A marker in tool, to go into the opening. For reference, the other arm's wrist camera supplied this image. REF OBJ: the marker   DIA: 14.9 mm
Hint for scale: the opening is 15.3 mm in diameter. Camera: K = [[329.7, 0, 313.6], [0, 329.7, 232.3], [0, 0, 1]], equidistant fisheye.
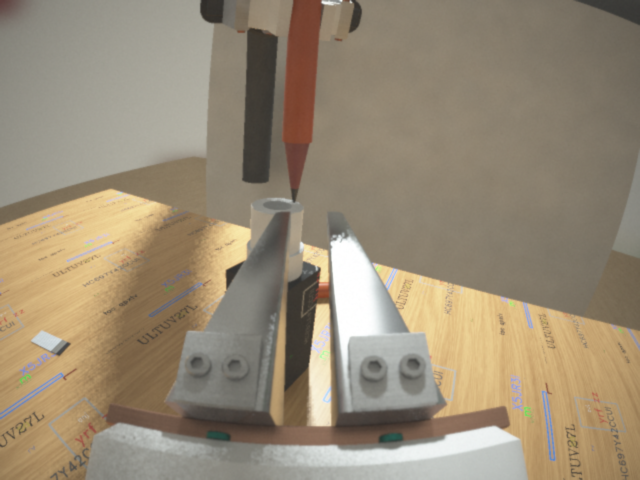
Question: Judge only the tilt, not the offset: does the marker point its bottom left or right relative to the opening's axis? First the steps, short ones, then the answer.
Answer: Bottom at [294, 202]
50 mm back along its center line: [299, 104]
If it were straight, that would be at [302, 104]
The difference has a component of 3.1 px left
At about 2.08 px/mm, that's 3.1 / 2.08 = 1.5 mm
Its back end leans asin(1.5 / 50) = 2° that way, so its bottom points right
Answer: right
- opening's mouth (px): [277, 205]
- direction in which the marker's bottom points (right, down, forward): [-0.06, 0.91, 0.40]
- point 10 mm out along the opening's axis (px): [278, 186]
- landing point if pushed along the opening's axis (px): [293, 205]
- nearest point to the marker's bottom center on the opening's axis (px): [277, 202]
